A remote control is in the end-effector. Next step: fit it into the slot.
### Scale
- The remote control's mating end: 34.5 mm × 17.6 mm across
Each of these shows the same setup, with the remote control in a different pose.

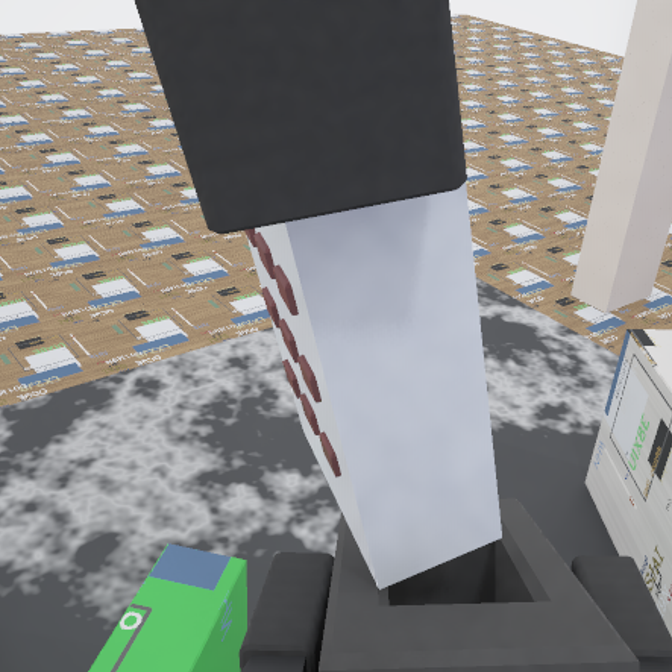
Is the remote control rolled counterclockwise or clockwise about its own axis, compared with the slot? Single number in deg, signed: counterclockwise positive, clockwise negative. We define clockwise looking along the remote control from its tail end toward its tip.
+17.2
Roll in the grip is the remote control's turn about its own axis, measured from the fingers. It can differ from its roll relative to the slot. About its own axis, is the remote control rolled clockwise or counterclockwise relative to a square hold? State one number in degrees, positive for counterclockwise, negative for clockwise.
+14.9

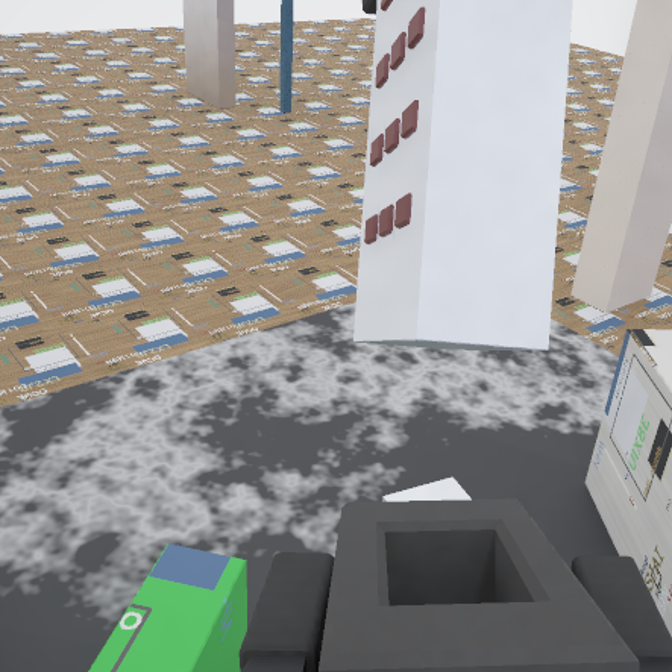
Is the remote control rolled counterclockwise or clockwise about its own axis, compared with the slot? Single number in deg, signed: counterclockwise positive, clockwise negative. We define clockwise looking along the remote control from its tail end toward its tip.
+13.9

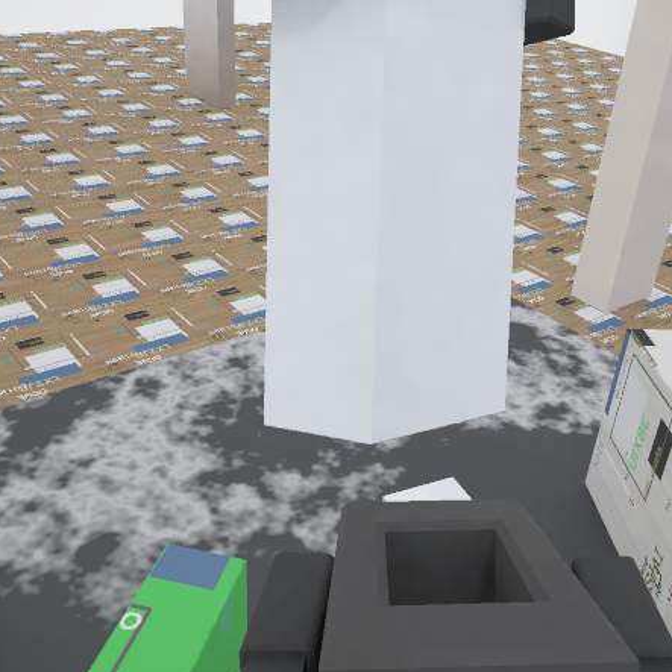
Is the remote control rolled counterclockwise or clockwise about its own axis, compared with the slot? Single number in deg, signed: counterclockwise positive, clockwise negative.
-36.6

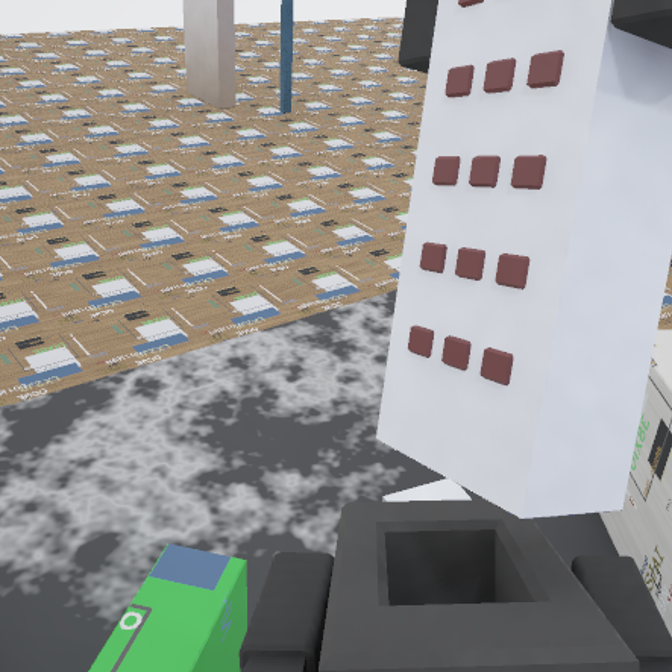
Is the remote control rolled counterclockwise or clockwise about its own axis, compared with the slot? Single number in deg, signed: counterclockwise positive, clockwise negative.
+30.6
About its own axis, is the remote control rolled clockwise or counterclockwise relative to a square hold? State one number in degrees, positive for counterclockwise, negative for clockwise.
0.0

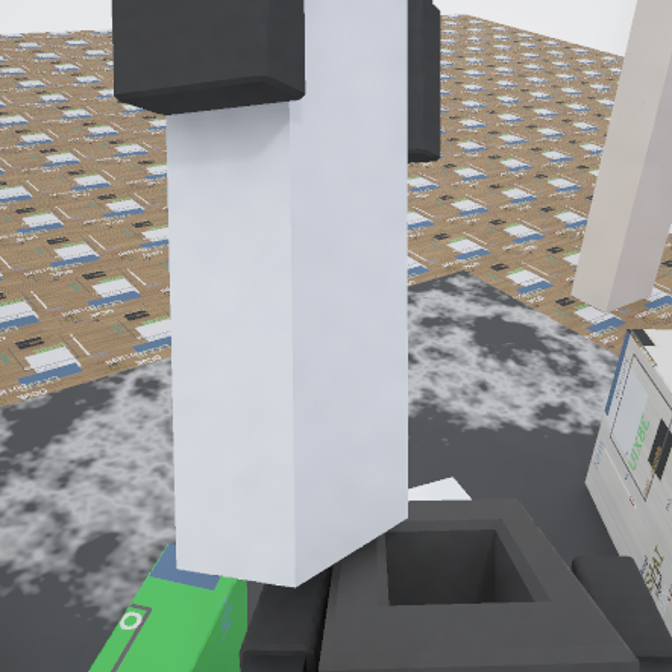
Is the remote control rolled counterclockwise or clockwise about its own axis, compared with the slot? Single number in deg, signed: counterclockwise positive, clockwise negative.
-25.5
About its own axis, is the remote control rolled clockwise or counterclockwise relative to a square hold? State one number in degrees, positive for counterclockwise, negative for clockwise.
-0.5

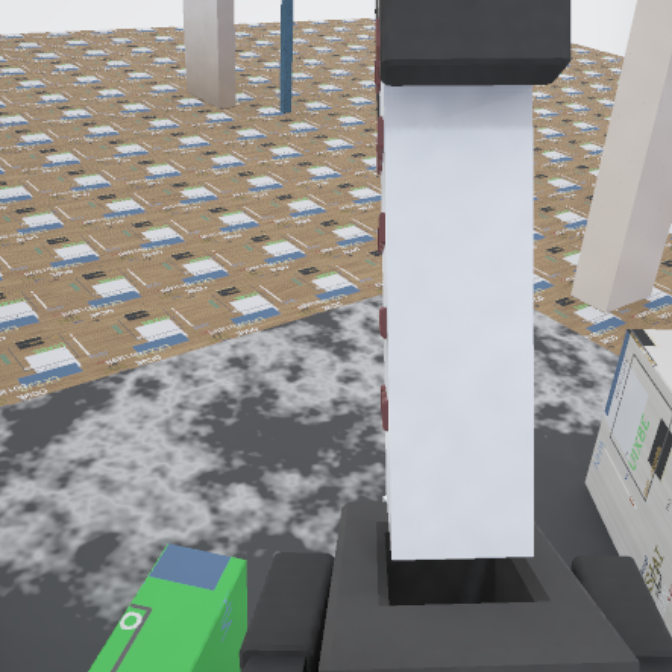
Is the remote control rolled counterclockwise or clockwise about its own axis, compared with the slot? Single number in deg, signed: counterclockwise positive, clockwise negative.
0.0
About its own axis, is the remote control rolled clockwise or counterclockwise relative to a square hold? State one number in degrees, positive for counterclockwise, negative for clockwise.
0.0

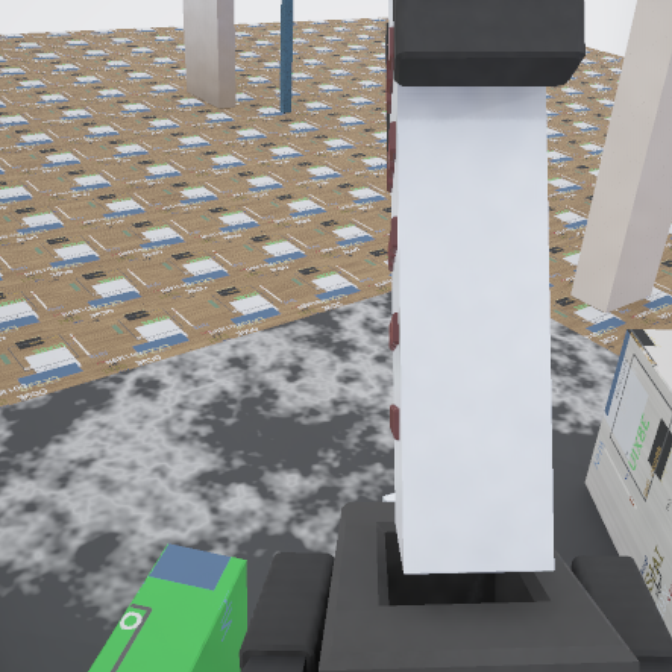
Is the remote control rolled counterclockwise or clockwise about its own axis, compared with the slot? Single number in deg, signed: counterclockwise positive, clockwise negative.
0.0
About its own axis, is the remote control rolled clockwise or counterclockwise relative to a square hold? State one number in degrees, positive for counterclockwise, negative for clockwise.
0.0

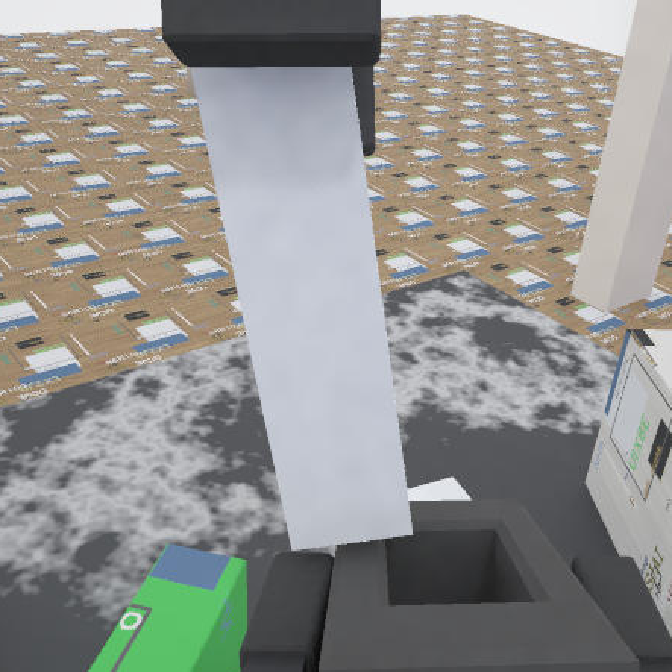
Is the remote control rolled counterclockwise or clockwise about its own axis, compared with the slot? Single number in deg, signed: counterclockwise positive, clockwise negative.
+0.3
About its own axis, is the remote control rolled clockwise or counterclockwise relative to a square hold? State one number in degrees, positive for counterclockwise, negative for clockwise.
-1.2
